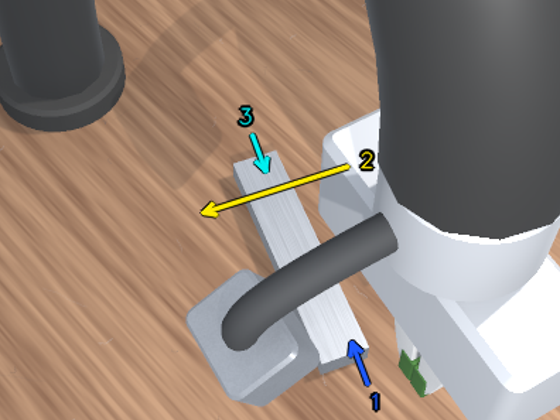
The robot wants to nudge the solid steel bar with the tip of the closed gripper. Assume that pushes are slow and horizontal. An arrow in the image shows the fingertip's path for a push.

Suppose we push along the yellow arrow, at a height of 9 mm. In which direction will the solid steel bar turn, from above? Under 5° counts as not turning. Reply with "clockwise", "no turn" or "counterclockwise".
counterclockwise

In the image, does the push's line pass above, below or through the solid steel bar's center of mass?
Above it

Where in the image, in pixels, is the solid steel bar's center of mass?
[297, 256]

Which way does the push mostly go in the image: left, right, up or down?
left
